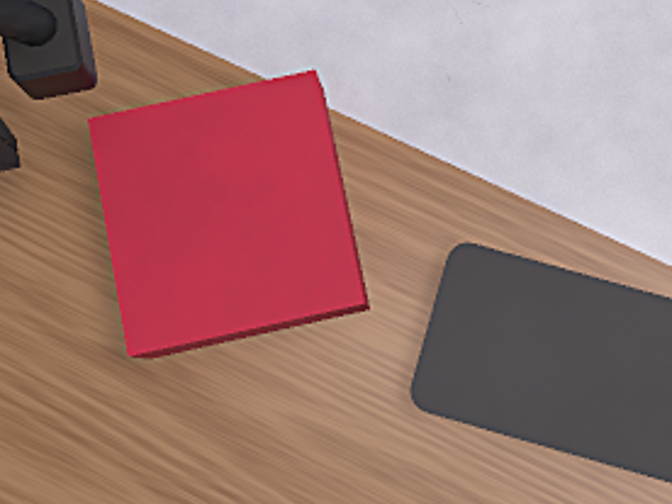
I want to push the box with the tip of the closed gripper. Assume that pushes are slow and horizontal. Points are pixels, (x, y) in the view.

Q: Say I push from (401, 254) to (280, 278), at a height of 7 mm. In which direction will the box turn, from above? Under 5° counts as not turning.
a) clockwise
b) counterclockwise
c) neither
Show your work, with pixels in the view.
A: In the view, it goes mostly left.
The center of mass is at (231, 216). Projected to the push's height, it's at (236, 219).
The push's line passes below the center of mass.
Pushing left, below the center of mass, turns it clockwise.
Answer: a
